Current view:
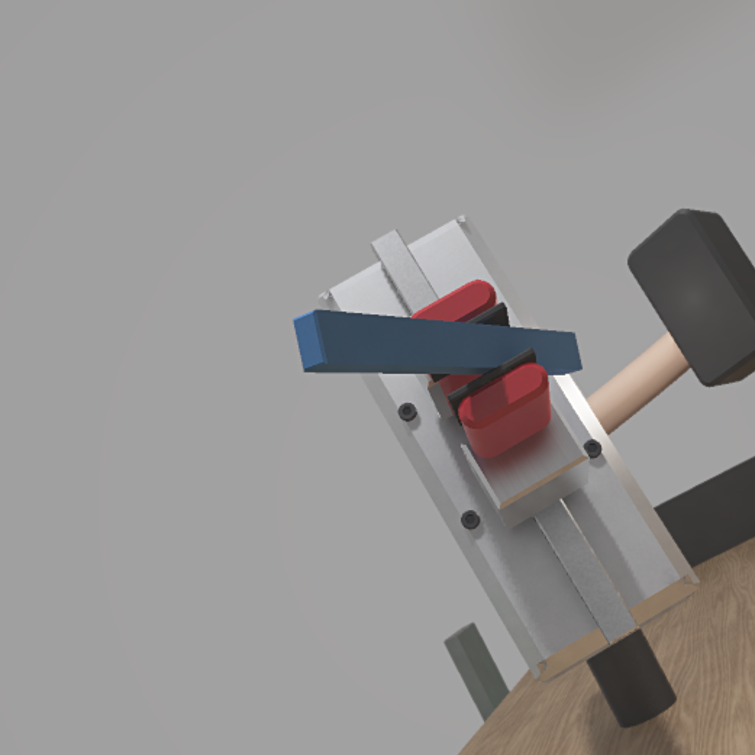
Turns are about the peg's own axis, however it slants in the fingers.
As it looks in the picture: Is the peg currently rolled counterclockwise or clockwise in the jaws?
Clockwise
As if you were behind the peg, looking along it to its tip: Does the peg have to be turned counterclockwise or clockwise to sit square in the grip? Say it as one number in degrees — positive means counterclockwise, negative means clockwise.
-22
